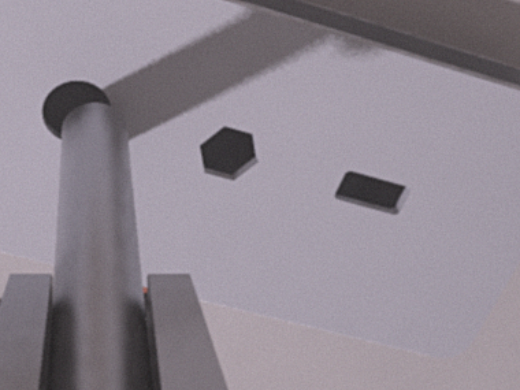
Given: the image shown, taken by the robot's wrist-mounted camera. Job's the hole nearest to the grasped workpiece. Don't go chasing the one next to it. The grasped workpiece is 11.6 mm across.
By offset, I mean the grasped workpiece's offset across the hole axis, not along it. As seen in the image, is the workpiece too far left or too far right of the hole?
Too far right
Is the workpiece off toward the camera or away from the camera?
away from the camera
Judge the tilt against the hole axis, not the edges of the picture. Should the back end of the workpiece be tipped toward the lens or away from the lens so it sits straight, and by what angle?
Toward the lens, 3°
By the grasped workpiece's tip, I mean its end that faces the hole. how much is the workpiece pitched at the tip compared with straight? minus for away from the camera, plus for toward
+3°
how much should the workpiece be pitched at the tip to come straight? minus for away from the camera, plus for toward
-3°
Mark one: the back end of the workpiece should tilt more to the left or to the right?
right
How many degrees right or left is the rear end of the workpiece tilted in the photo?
2° left.
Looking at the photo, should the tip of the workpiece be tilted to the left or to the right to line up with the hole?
To the left.
